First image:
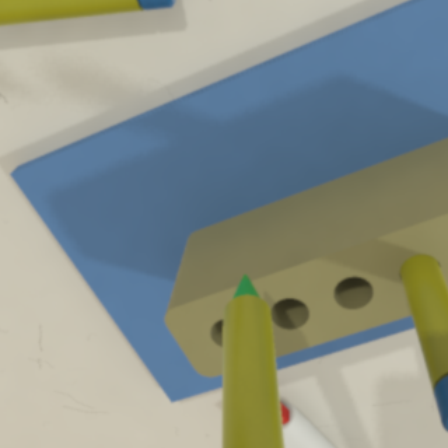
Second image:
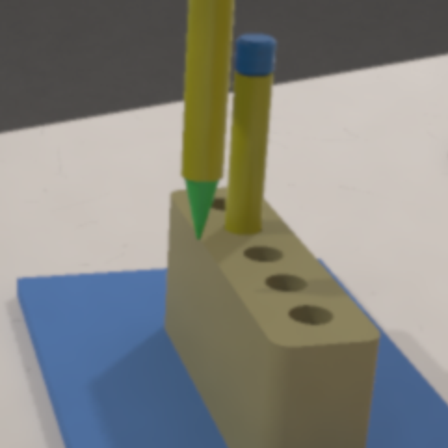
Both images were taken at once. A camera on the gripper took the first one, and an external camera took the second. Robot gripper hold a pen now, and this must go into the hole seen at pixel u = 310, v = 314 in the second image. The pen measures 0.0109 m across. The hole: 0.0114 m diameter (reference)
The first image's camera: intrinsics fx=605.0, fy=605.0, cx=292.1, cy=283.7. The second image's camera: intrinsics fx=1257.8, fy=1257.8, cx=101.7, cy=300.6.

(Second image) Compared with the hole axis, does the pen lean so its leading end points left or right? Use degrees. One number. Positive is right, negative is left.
0
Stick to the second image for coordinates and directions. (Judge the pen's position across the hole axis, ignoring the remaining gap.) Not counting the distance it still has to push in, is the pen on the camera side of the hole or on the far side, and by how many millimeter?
On the far side, 9 mm.
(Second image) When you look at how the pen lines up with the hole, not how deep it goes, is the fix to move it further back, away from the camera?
No
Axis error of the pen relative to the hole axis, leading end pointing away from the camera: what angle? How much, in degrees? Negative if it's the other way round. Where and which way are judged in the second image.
-5
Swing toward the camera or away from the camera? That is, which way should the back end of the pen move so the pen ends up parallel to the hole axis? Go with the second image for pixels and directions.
Toward
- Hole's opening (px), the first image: [229, 333]
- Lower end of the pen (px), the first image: [245, 276]
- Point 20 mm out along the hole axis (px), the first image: [222, 379]
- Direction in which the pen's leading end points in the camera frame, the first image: [-0.09, -0.54, 0.84]
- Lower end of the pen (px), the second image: [198, 239]
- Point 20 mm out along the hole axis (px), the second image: [318, 242]
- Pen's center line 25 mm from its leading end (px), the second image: [203, 144]
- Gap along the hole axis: 15 mm
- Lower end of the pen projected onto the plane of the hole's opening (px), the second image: [195, 292]
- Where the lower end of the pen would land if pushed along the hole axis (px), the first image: [248, 246]
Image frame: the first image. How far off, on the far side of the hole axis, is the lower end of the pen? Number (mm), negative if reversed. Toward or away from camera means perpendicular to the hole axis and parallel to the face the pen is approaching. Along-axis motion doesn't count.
-31
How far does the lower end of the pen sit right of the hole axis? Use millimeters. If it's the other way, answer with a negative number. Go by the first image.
+2
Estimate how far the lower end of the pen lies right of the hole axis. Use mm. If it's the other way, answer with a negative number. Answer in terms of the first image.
+2
